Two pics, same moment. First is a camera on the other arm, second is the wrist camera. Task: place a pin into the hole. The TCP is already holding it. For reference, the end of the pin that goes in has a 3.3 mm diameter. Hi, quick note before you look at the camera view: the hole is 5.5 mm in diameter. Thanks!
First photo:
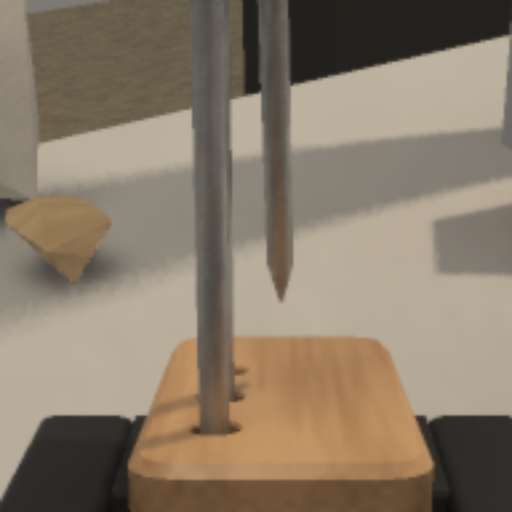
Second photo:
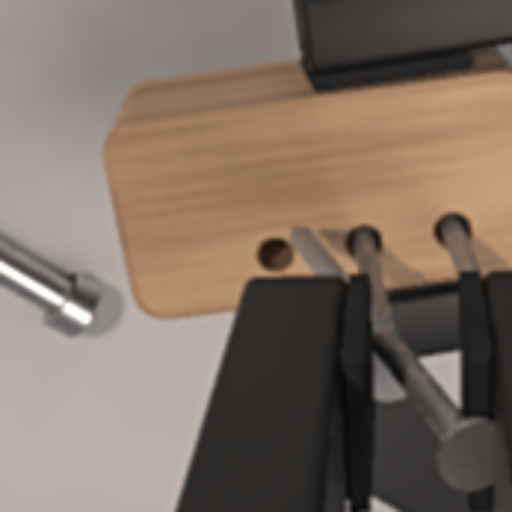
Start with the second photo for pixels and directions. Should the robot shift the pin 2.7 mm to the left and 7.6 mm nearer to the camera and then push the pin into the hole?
Not yet. That move goes the wrong way. Swing the pin's back end 13 deg to the left, pivoting on its tip. Shift the pin 2.7 mm to the left and 7.6 mm further from the camera. Then guide it straight in.

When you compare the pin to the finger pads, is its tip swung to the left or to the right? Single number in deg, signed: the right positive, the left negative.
-18

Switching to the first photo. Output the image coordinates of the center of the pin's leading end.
(281,300)

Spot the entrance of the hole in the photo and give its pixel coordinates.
(225,370)

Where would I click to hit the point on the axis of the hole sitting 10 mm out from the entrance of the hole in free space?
(224,292)

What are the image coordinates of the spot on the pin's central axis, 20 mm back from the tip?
(276,138)

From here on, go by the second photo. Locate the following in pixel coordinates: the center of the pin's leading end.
(293,227)

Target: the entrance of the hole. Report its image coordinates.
(275,255)

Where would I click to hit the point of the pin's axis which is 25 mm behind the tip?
(341,287)

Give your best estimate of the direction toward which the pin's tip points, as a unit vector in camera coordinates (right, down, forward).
[-0.29, -0.40, 0.87]

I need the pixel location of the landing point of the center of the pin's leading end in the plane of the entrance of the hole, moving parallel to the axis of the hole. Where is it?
(292,206)

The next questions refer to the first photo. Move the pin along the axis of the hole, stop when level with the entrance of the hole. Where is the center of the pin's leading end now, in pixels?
(281,377)

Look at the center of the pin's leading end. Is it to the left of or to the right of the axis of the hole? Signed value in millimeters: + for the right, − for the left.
+7.1

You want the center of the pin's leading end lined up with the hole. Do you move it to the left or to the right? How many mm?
7.1 mm left
